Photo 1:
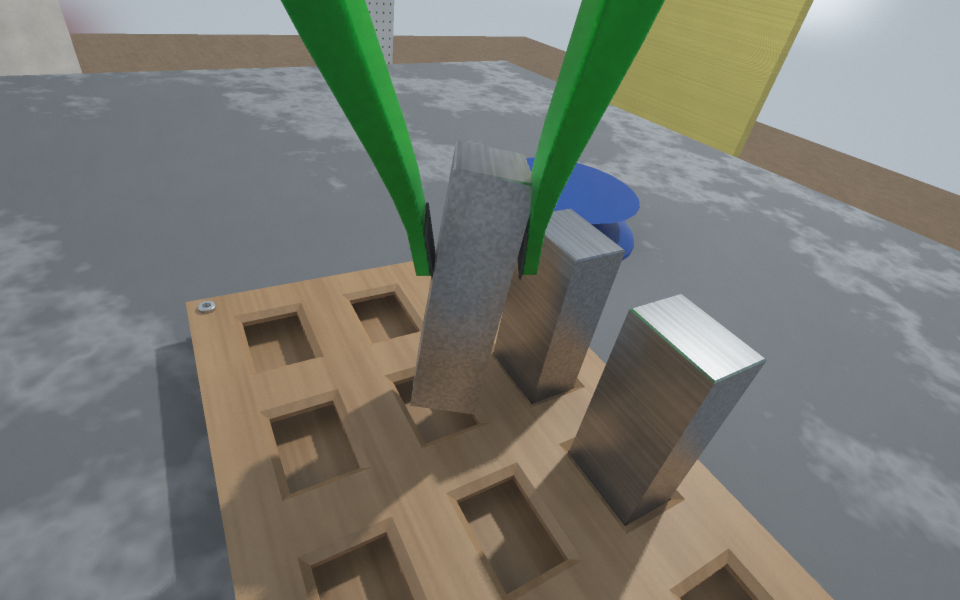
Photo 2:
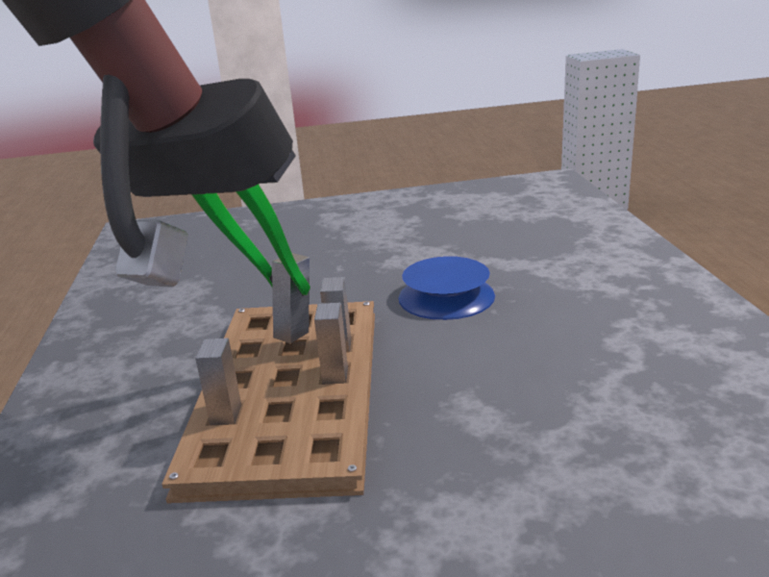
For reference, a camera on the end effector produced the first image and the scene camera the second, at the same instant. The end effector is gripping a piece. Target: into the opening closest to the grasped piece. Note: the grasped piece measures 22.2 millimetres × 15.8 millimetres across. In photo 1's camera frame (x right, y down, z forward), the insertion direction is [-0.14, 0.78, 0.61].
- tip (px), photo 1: [443, 381]
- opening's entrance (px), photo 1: [435, 398]
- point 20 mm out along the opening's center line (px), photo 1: [442, 346]
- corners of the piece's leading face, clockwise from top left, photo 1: [417, 351], [472, 359], [473, 415], [409, 406]
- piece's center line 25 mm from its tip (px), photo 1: [461, 301]
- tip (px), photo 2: [291, 335]
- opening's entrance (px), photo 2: [293, 345]
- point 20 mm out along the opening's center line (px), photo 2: [290, 321]
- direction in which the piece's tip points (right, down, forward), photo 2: [-0.05, 0.92, 0.38]
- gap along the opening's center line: 0.0104 m
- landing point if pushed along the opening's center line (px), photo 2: [293, 347]
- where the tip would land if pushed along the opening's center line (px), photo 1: [440, 407]
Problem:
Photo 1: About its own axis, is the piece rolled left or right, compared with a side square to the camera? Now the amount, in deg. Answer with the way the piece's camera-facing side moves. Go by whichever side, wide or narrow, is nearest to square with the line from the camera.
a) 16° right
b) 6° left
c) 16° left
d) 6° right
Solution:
d
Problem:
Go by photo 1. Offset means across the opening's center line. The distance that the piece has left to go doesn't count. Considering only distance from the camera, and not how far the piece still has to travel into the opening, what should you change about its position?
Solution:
Move it farther from the camera
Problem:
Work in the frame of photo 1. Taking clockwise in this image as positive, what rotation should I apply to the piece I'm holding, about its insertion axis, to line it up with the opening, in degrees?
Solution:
-29°
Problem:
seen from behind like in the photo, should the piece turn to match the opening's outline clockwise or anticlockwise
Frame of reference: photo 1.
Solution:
anticlockwise
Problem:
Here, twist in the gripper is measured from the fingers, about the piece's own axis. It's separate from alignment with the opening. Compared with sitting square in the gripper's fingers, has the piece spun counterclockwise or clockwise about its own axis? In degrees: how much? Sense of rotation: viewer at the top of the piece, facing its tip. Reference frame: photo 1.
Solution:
1° counterclockwise
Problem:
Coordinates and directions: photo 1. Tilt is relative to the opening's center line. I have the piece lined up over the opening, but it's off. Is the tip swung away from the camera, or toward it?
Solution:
Toward the camera.
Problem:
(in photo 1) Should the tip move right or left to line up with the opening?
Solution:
left
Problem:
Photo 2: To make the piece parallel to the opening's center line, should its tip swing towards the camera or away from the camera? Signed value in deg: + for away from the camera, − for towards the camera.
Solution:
3
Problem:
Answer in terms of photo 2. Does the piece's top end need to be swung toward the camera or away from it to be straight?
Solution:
The top end needs to be swung toward the camera.
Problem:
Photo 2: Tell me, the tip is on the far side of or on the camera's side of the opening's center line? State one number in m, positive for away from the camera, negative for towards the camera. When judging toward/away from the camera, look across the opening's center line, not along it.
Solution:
-0.0031
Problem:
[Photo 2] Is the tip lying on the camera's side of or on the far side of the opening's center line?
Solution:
camera's side
